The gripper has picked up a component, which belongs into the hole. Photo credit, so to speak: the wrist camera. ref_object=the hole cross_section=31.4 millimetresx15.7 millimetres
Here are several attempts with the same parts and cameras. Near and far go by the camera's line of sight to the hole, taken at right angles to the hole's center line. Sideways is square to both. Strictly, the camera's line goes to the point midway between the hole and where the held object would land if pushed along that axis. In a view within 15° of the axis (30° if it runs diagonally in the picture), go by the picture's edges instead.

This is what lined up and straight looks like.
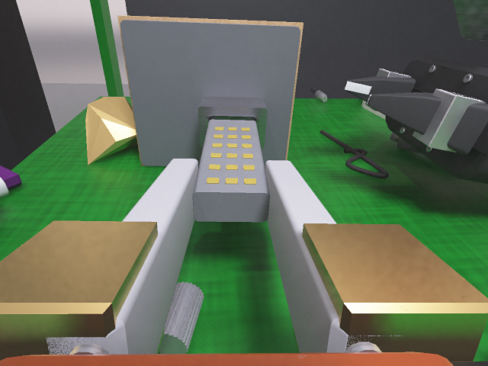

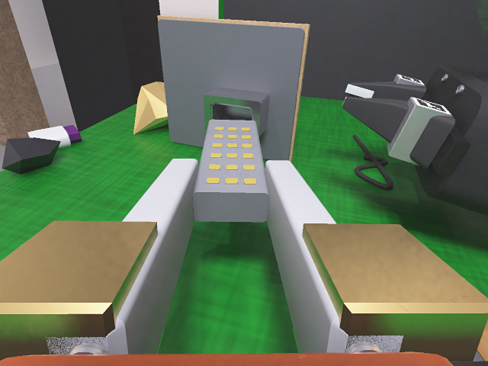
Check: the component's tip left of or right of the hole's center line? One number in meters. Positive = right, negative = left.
0.0126
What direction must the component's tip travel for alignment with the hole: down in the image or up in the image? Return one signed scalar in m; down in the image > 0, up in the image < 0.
0.0018
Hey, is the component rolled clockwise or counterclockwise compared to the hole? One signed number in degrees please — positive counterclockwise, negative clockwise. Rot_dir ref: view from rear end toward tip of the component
0
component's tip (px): [232, 130]
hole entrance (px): [231, 117]
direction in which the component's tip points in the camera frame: [-0.03, -0.51, 0.86]

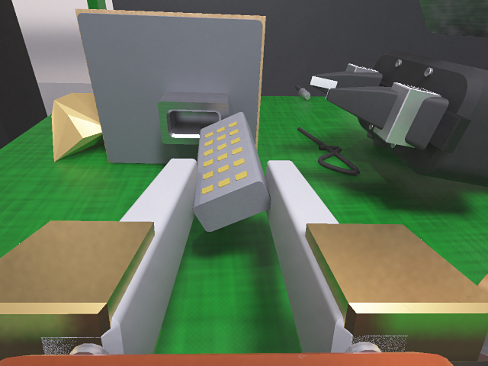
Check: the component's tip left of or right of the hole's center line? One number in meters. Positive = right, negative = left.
0.0202
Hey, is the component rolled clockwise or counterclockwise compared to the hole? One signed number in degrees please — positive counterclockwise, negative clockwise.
25
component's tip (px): [225, 130]
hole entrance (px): [194, 124]
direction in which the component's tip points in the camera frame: [-0.09, -0.52, 0.85]

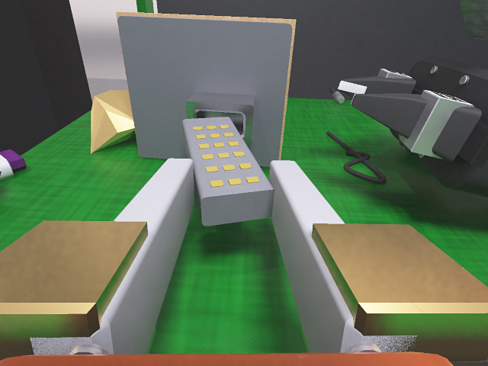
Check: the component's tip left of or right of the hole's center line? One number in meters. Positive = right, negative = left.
-0.0056
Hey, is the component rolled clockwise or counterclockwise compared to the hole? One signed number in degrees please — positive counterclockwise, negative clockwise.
0
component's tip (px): [207, 128]
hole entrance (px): [219, 124]
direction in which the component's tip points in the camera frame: [-0.25, -0.52, 0.81]

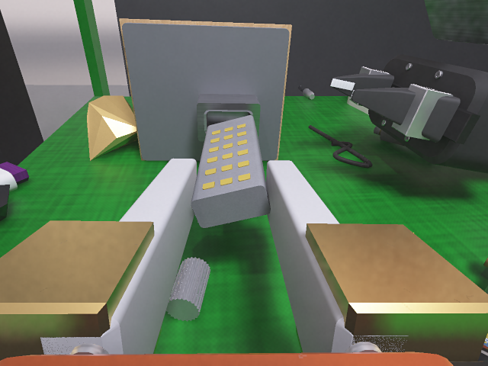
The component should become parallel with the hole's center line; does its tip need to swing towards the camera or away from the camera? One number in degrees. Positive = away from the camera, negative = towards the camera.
0
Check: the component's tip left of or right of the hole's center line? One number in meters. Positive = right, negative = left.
0.0021
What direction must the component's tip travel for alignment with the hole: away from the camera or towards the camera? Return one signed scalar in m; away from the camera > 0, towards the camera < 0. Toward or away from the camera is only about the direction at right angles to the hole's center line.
0.0021
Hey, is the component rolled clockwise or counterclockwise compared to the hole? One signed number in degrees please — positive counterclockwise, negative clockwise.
16
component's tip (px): [232, 130]
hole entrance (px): [228, 123]
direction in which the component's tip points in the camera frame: [-0.03, -0.51, 0.86]

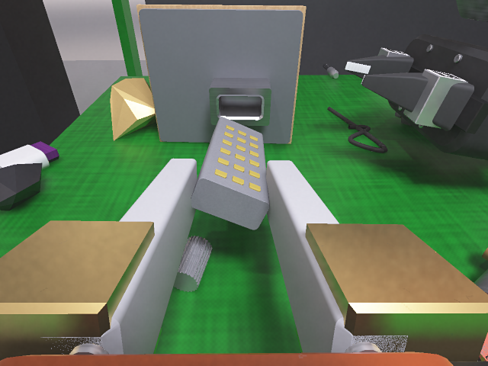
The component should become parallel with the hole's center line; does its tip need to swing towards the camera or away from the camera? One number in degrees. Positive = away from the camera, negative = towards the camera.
-7
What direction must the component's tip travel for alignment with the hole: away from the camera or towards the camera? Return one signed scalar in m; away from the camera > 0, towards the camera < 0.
-0.0061
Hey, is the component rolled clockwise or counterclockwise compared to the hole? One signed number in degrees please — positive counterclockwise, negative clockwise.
-23
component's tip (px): [237, 135]
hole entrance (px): [240, 107]
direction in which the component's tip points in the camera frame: [0.02, -0.47, 0.88]

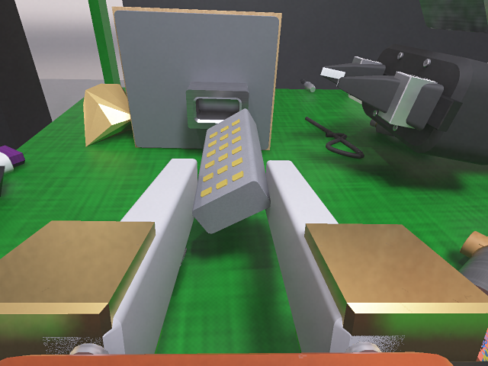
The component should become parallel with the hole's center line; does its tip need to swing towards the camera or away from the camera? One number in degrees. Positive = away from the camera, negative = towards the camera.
1
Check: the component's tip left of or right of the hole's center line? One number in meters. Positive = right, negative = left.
0.0102
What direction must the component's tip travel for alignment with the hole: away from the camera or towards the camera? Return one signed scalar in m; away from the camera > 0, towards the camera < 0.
-0.0016
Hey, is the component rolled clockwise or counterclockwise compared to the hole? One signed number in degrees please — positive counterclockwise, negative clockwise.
32
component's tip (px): [231, 128]
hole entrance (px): [217, 110]
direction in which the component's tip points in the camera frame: [-0.04, -0.53, 0.85]

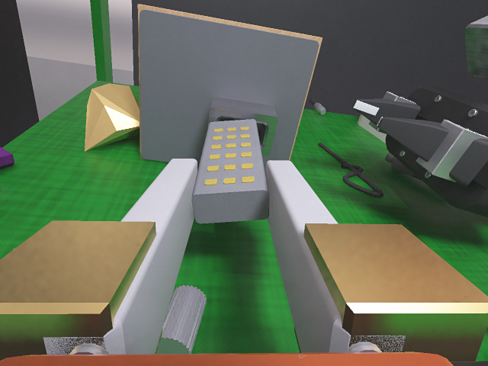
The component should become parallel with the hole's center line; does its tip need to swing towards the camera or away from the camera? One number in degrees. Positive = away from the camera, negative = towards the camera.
0
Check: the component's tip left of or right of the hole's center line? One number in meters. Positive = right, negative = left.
-0.0052
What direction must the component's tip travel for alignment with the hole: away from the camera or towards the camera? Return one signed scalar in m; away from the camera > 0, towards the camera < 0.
0.0019
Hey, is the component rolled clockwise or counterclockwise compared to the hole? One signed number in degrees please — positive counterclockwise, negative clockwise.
13
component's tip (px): [233, 131]
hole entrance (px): [241, 132]
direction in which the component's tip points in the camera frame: [-0.02, -0.51, 0.86]
